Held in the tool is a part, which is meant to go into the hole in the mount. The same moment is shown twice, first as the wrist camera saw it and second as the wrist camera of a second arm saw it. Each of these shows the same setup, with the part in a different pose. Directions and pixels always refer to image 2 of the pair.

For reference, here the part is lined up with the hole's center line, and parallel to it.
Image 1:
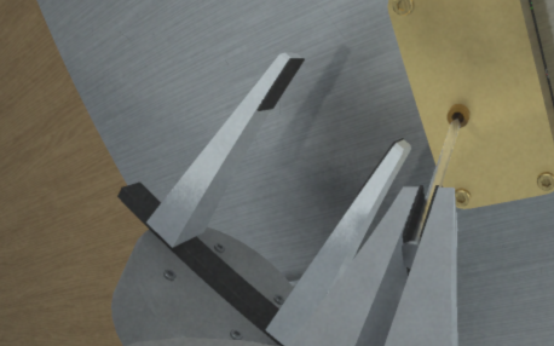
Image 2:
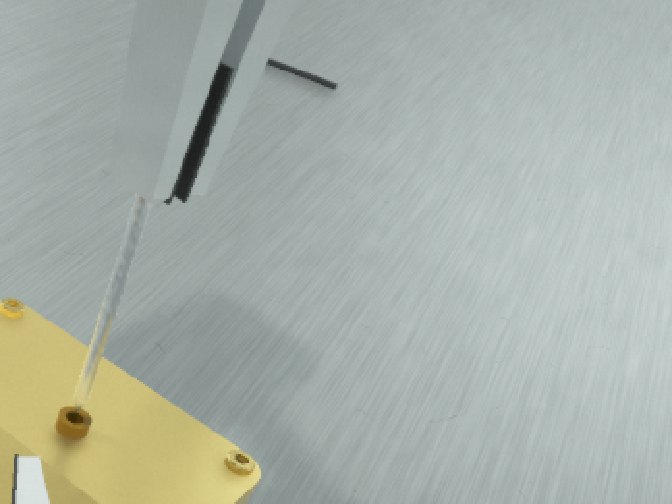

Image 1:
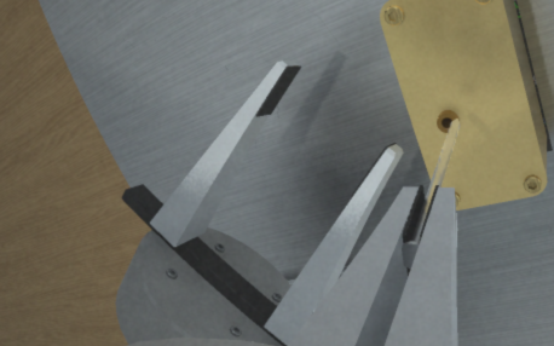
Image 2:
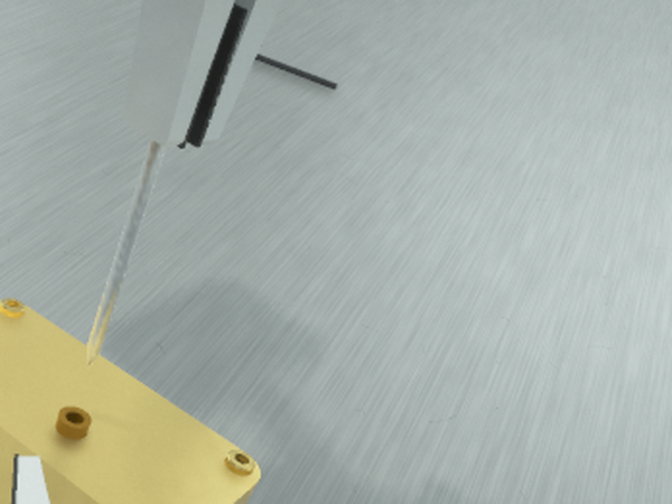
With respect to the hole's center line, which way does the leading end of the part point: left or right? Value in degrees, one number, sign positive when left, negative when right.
0
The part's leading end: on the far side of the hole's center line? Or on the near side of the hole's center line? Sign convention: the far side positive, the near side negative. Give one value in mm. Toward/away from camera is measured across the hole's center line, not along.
7.1
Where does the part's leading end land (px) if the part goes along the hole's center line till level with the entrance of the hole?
(78, 397)

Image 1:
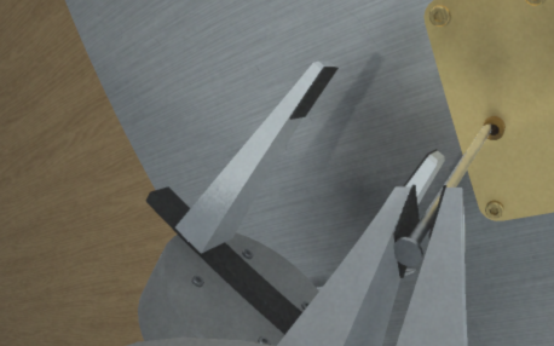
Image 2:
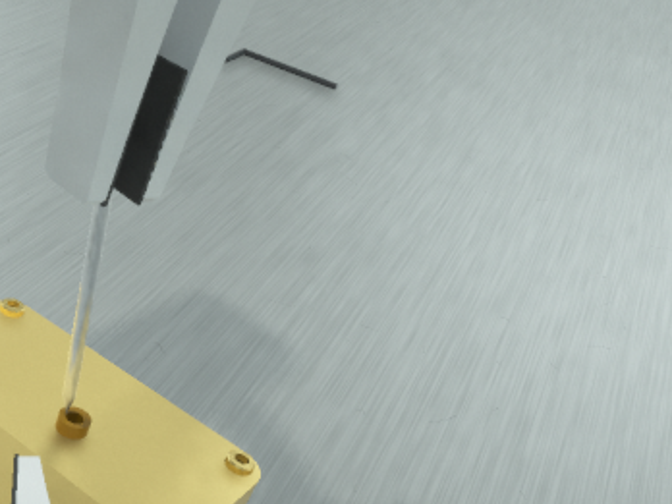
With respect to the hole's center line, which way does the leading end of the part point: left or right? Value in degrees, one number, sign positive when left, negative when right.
-5
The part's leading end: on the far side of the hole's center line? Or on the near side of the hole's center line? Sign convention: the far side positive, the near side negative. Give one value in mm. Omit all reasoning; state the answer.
0.8
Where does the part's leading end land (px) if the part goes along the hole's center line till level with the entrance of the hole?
(66, 412)

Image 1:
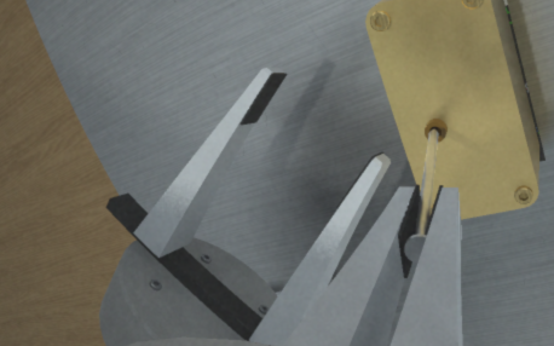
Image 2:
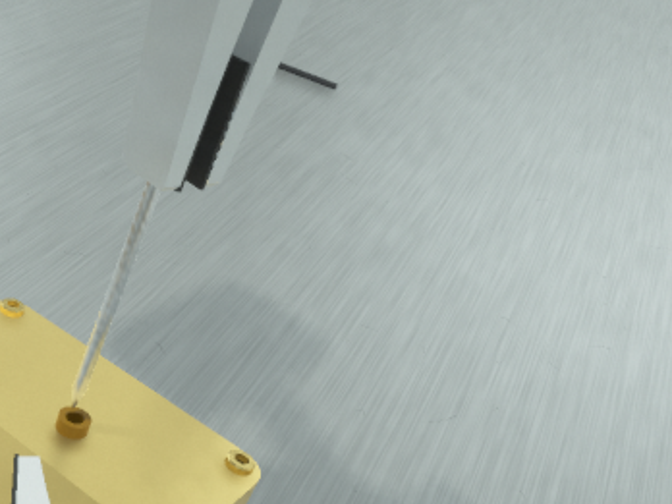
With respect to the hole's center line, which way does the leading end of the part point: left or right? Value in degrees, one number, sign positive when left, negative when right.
2
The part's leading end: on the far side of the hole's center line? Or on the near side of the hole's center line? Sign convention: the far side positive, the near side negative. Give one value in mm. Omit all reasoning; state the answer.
1.1
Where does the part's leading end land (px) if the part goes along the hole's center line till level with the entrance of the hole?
(70, 412)

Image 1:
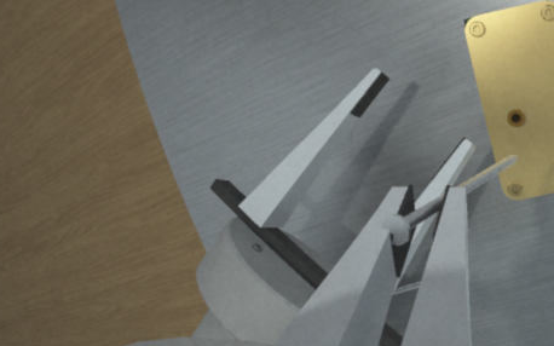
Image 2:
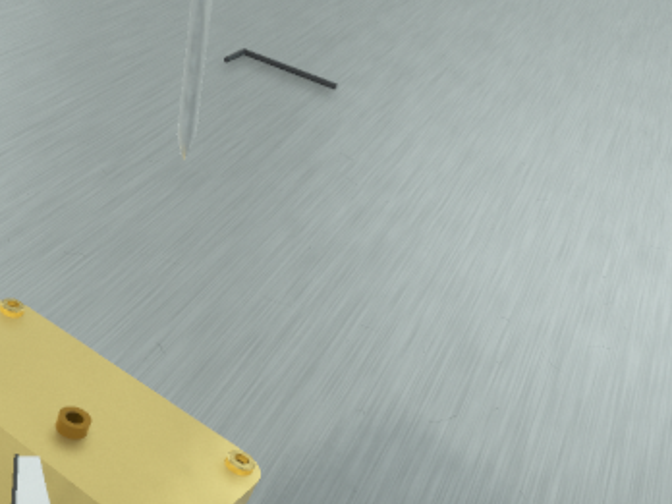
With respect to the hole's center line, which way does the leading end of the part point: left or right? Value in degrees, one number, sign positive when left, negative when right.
-11
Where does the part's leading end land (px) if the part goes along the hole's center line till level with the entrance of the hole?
(94, 422)

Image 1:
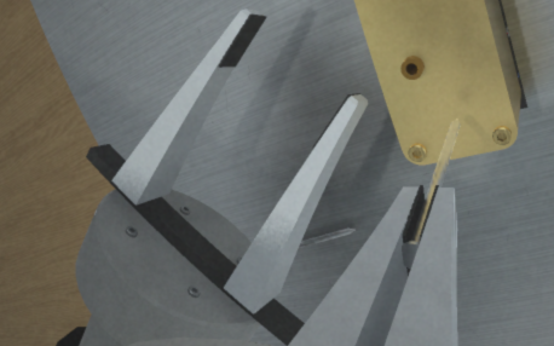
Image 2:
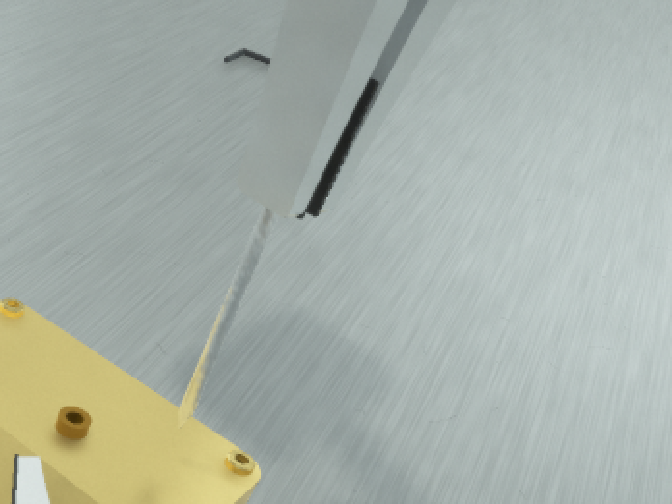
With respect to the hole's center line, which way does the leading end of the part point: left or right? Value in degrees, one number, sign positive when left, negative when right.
0
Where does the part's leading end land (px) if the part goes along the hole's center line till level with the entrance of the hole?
(171, 445)
